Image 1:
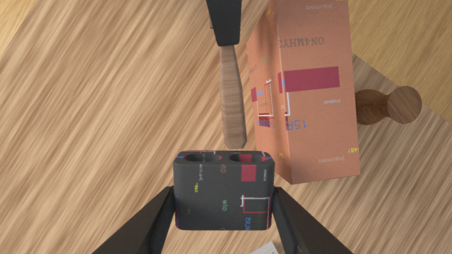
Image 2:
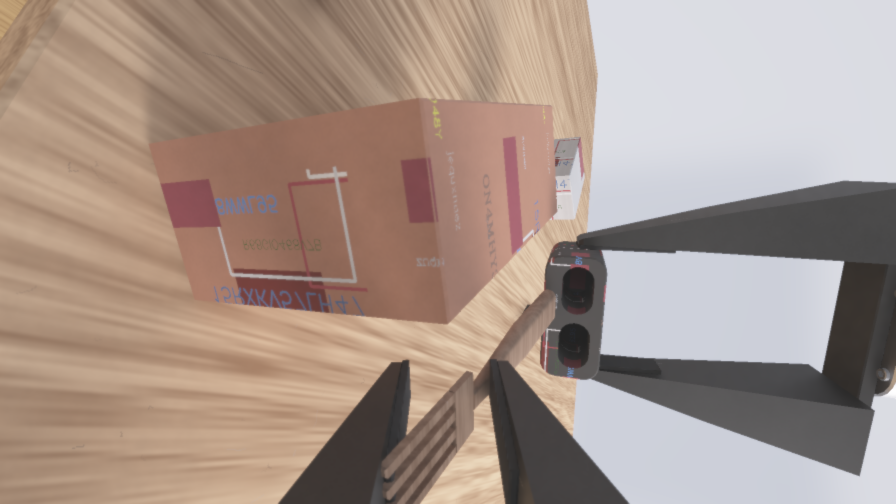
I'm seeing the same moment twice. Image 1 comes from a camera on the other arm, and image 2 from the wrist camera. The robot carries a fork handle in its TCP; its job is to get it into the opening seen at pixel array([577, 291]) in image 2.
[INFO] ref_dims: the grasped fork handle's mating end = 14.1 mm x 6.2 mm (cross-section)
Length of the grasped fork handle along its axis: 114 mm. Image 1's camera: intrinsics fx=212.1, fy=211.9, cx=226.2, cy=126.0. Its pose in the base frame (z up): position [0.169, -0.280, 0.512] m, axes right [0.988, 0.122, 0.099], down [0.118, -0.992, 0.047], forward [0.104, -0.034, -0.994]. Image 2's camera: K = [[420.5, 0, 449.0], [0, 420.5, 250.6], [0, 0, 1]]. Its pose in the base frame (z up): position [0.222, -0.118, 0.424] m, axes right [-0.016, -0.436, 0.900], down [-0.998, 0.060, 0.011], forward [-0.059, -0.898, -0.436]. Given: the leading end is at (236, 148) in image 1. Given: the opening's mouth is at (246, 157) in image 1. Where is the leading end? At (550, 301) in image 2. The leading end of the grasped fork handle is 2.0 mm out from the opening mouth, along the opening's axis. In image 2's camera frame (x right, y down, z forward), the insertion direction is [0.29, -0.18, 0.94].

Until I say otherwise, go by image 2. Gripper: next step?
Tilt the fork handle's rear end 12.3 degrees right and 6.6 degrees towards the camera, pivoting on its leading end. Shift the fork handle 10 mm right and 6 mm towards the camera. Then push it straight in.

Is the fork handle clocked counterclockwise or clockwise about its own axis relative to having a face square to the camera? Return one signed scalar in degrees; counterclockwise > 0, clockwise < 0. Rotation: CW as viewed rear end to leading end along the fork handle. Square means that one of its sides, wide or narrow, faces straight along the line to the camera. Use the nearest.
32.2

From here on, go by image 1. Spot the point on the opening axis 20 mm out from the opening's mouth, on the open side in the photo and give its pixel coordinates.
(247, 122)

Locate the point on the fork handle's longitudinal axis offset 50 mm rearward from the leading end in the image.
(228, 67)

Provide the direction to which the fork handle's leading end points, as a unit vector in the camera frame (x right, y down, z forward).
[0.09, 1.00, -0.03]

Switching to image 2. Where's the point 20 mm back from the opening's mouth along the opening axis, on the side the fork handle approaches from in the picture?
(577, 305)

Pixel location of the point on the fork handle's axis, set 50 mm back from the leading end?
(505, 357)

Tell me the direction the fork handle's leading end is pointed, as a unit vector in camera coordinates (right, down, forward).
[0.49, -0.26, 0.83]

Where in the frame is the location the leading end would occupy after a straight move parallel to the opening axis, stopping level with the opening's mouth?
(551, 300)

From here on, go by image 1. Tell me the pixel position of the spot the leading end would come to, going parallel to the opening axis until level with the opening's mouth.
(236, 151)

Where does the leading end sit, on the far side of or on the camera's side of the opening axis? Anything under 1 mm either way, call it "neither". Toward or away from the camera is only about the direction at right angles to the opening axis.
Far side
